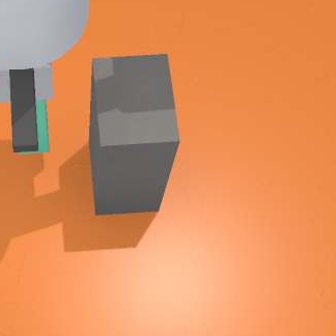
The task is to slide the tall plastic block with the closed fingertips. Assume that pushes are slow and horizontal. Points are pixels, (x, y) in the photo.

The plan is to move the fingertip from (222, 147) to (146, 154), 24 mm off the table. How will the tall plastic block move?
It slides along with almost no turn.
